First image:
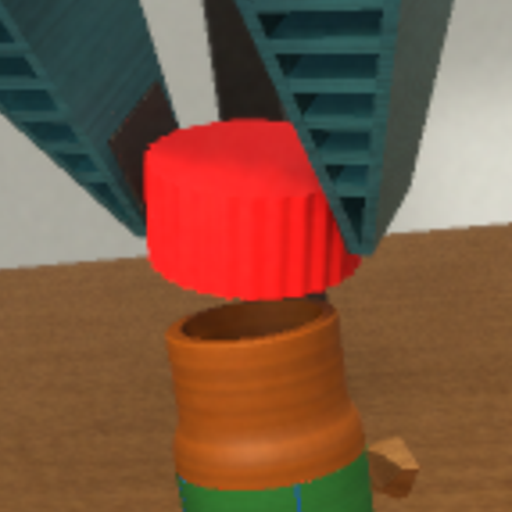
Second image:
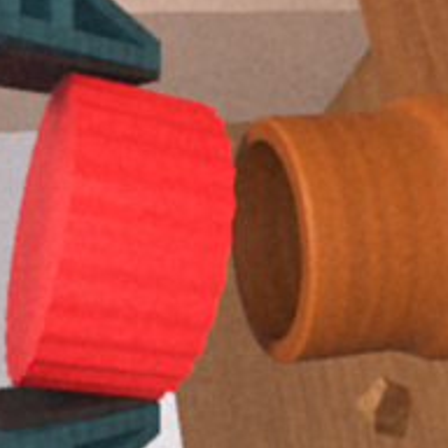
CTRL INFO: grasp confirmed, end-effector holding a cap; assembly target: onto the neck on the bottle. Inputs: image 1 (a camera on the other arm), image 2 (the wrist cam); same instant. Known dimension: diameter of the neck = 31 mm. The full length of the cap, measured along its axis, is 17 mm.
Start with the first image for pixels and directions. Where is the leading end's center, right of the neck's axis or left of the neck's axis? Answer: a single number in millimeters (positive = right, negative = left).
2.3
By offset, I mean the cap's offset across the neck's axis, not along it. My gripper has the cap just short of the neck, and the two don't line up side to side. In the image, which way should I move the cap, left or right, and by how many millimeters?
Left, 2.3 mm
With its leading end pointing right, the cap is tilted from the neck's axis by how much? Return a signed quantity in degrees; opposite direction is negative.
-8
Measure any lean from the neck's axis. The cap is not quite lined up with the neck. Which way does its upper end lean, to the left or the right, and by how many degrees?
To the right, 8°
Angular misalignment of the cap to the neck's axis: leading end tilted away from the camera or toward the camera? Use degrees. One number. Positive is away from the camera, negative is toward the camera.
13
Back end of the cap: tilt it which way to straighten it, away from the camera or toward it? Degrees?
Away from the camera, 13°
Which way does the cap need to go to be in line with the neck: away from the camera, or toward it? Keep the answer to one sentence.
It needs to go toward the camera.
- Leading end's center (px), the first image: x=255, y=252
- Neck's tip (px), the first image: x=251, y=319
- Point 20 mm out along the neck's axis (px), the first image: x=235, y=205
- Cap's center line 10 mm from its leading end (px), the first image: x=256, y=198
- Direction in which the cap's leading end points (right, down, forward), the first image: [-0.02, 0.83, 0.56]
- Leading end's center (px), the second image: x=171, y=249
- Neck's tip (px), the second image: x=263, y=240
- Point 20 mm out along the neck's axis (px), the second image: x=105, y=254
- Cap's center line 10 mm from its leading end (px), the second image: x=96, y=236
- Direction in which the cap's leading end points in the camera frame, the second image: [0.93, 0.16, 0.34]
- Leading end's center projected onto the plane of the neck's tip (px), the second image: x=252, y=242
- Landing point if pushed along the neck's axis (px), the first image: x=263, y=312
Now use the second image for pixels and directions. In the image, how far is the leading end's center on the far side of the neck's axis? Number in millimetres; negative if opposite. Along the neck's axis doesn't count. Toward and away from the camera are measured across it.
4.5
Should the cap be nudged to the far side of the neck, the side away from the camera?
No
